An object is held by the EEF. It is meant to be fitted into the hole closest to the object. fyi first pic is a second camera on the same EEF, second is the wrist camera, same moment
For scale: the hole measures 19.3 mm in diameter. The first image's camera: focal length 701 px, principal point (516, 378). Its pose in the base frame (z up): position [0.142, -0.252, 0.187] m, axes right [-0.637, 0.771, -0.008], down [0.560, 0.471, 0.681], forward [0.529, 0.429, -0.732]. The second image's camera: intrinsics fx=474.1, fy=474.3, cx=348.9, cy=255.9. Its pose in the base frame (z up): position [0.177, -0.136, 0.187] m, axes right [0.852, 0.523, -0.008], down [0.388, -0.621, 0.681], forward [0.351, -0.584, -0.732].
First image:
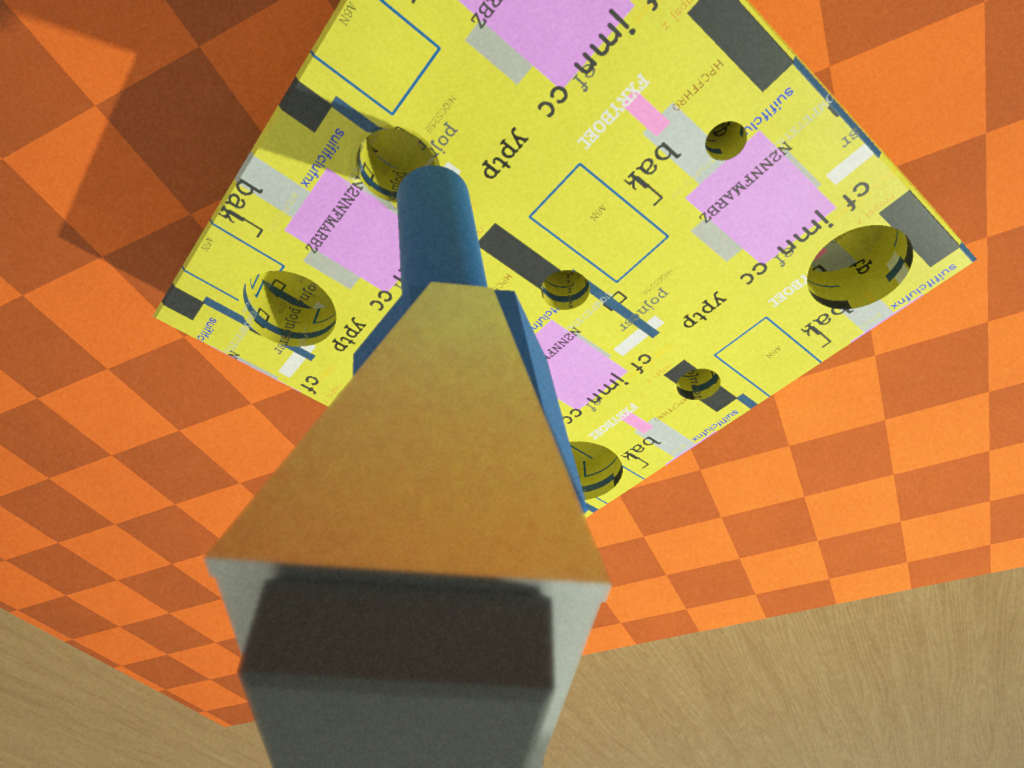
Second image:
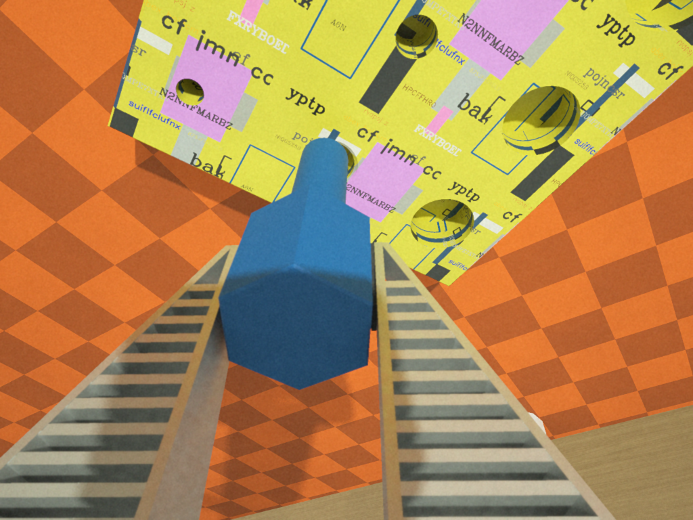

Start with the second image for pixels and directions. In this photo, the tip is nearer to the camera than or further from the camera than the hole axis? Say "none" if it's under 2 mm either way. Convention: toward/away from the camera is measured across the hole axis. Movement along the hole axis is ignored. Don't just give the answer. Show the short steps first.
The second image: tip at (324, 158), hole at (329, 165)
The first image: tip at (432, 194), hole at (395, 169)
Let g be the gap along the axis, d the offset away from the second image's camera, and s the offset to the right in the second image
s ≈ -1.9 mm
In the second image it looks -2.4 mm out along the axis: 0.53 g + 0.85 d + 0.01 s = -2.4
In the first image it looks 9.6 mm across the axis (right is positive): -0.99 d + 0.13 s = 9.6
Solving: g = 11.5 mm, d = -9.9 mm
Answer: nearer
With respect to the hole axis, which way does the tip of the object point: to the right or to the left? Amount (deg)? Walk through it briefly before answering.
Tip at (324, 158)
50 mm back along its center line: (313, 230)
If it were straight, that would be at (316, 253)
The difference has a component of 4.9 px to the left
At about 3.69 px/mm, that's 4.9 / 3.69 = 1.3 mm
Its back end leans asin(1.3 / 50) = 1° that way, so its tip points to the right
Answer: right, 1°
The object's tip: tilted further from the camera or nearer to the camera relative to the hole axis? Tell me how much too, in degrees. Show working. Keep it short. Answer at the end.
If it were straight, the object would be seen about 31° from end-on
It's seen about 23° from end-on
Its back end leans 31 - 23 = 8° nearer to the camera, so its tip points further from the camera
Answer: further, 8°
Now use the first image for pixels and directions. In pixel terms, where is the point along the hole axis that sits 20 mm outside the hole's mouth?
(383, 211)
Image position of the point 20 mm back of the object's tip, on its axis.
(438, 241)
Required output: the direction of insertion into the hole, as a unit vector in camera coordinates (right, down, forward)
[0.01, -0.68, 0.73]
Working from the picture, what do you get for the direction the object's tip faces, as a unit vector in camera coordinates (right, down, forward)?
[-0.15, -0.68, 0.72]
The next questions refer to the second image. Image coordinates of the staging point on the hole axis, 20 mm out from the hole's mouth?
(327, 195)
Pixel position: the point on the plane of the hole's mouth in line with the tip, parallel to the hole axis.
(326, 142)
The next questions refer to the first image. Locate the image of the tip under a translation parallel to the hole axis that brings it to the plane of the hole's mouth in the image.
(437, 171)
